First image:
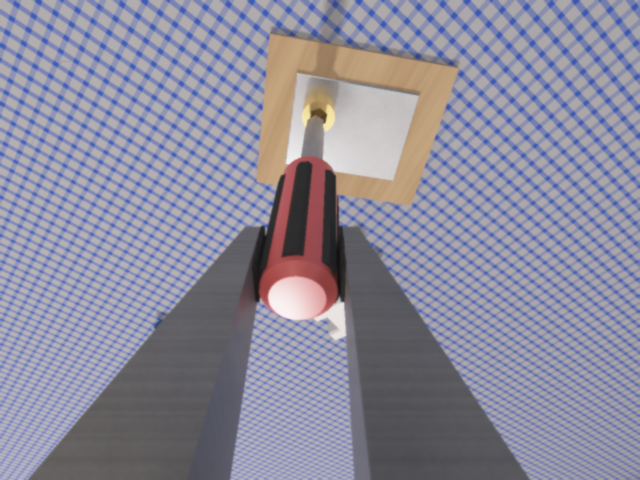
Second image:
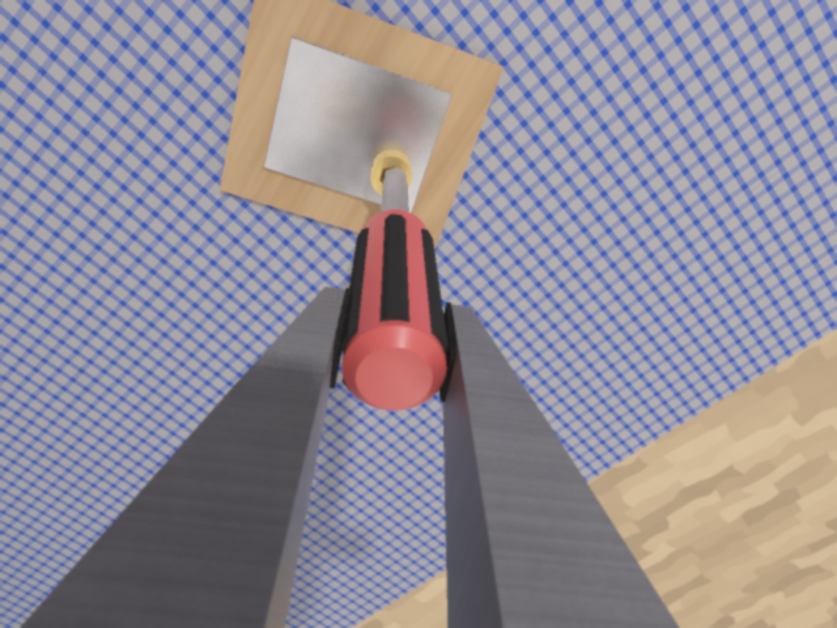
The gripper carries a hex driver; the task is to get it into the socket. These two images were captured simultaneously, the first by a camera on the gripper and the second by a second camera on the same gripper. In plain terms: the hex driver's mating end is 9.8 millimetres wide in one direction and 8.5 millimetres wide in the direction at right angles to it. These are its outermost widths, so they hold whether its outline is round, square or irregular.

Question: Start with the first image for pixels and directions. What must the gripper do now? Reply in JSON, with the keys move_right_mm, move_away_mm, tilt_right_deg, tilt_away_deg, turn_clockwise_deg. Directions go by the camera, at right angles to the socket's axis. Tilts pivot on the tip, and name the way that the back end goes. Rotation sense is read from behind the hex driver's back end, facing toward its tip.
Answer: {"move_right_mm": 1.4, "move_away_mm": -1.5, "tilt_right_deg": 1, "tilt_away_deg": 2, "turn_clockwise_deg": 10}
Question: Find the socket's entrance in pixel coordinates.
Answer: (318, 117)
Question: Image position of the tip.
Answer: (315, 124)
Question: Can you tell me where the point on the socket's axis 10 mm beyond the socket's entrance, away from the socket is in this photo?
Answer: (318, 124)
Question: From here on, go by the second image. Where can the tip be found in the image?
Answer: (395, 178)
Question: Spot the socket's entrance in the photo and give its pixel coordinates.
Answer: (391, 177)
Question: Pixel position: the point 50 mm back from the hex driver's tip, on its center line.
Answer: (395, 225)
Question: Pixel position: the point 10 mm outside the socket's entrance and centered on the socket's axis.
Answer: (390, 184)
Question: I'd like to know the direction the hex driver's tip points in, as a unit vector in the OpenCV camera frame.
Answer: [-0.03, -0.51, 0.86]
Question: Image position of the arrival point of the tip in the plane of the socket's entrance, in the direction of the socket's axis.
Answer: (395, 174)
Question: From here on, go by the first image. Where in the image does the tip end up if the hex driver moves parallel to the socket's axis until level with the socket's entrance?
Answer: (315, 119)
